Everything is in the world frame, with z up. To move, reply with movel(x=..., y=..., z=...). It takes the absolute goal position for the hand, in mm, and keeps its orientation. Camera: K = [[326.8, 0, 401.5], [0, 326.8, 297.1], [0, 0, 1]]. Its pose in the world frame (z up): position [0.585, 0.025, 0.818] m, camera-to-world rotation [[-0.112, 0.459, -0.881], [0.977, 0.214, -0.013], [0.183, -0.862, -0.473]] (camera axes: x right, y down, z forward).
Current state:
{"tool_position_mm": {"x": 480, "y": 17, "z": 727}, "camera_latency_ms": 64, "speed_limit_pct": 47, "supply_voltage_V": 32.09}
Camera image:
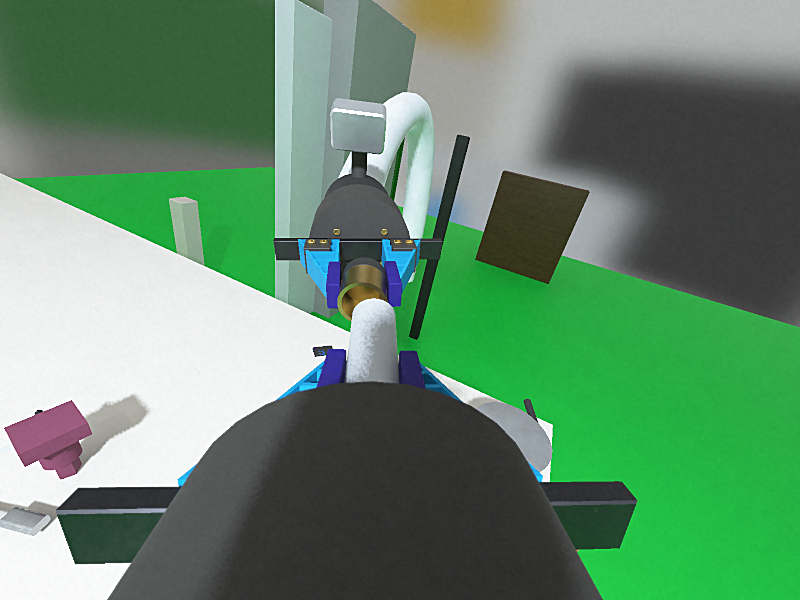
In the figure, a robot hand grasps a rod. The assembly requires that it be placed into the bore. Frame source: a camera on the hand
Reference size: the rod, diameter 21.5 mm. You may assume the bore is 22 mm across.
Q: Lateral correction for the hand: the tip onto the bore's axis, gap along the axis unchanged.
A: movel(x=481, y=11, z=726)
